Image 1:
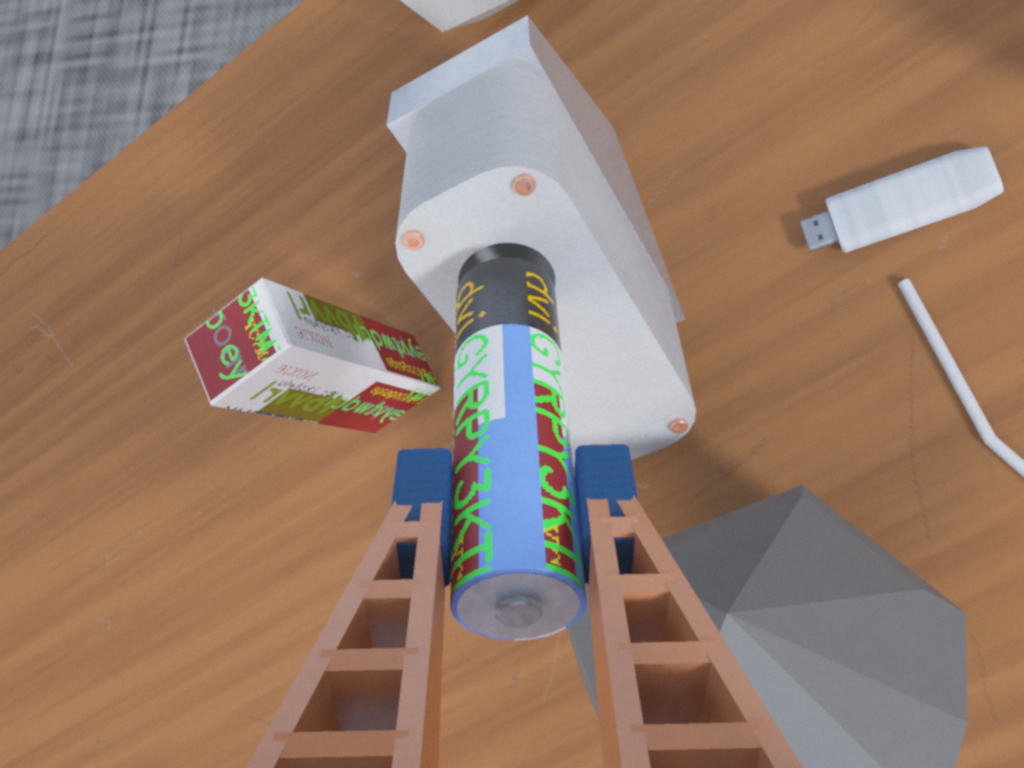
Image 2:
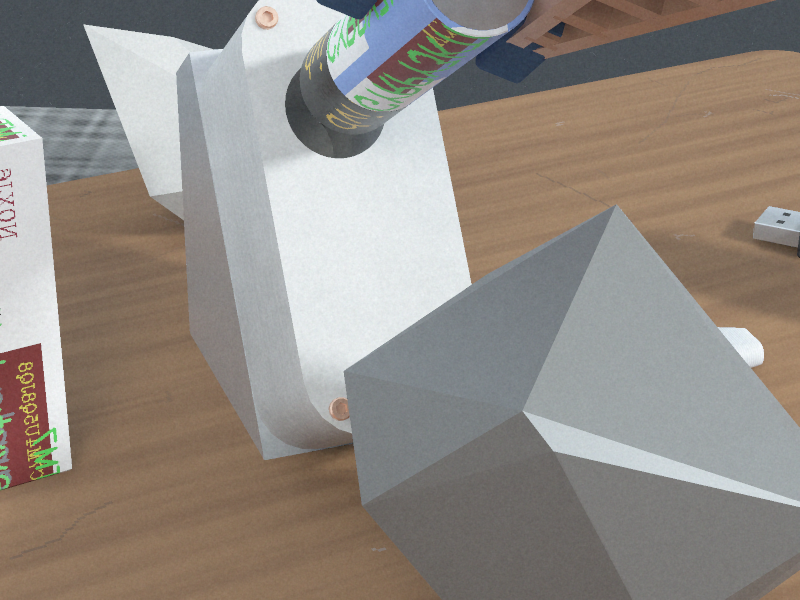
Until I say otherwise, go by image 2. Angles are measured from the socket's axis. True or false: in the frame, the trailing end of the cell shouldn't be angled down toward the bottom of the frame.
True
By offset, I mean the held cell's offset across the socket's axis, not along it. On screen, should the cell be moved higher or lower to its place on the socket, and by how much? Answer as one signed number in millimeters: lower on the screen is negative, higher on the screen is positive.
-2.4 mm
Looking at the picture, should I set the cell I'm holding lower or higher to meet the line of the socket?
lower
